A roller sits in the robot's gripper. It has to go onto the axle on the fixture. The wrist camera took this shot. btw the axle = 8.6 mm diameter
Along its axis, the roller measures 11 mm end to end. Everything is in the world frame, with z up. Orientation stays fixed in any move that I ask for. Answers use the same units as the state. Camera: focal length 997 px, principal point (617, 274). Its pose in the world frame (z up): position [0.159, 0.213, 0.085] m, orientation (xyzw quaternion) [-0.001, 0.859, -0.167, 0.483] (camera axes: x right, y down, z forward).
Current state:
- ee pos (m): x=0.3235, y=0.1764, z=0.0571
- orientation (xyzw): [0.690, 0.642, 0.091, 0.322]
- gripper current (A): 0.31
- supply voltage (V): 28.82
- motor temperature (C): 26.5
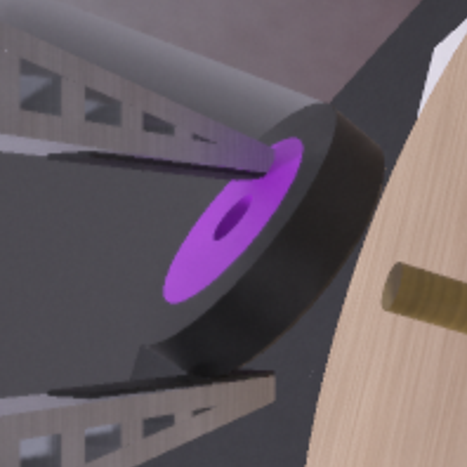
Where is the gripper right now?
x=0.3235, y=0.1764, z=0.0571

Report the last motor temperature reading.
26.5 C
